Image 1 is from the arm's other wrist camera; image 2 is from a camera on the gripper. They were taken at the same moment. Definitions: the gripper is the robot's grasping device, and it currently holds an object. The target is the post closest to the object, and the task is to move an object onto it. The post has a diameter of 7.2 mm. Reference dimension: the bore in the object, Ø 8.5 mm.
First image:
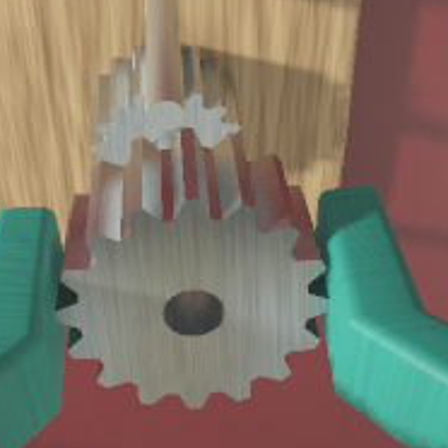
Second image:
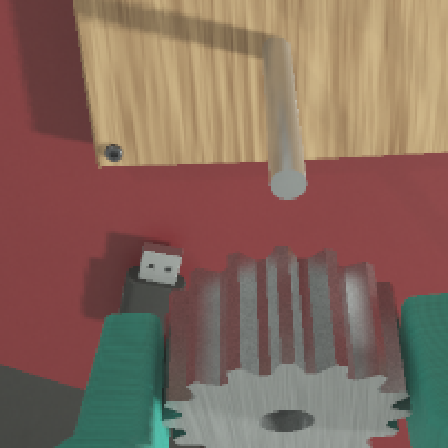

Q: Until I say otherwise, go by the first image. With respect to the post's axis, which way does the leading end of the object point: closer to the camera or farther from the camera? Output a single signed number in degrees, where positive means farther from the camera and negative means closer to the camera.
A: 13.6

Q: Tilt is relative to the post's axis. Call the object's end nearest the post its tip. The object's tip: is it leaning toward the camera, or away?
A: away

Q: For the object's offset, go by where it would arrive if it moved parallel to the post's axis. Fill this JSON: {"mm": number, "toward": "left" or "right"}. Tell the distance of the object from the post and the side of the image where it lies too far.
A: {"mm": 2.8, "toward": "right"}

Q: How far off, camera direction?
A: 2.9 mm too close to the camera.

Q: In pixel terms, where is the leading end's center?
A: (188, 234)

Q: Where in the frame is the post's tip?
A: (165, 115)

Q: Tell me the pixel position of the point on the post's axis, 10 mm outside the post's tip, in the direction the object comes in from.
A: (167, 152)

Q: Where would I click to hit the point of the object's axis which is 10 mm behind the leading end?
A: (190, 272)

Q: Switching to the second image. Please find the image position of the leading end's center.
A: (281, 313)

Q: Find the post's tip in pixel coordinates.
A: (288, 184)

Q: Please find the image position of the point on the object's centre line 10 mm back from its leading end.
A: (284, 366)

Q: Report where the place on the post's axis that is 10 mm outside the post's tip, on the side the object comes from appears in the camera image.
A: (291, 216)

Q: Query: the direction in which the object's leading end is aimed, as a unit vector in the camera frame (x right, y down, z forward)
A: [-0.01, -0.65, 0.76]

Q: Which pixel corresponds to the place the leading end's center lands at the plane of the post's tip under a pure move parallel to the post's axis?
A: (274, 197)

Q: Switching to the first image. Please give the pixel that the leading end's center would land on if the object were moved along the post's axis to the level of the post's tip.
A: (180, 103)

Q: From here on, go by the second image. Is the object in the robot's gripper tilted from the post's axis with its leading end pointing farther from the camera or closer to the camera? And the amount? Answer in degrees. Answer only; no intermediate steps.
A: 13.6° closer

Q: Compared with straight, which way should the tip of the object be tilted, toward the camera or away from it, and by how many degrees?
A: Away from the camera, 13.6°

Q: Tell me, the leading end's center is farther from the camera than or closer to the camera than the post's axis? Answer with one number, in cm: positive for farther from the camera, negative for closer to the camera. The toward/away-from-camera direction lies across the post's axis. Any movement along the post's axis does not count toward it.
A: 0.28

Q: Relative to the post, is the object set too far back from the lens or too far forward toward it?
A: Too far back from the lens, 2.8 mm.
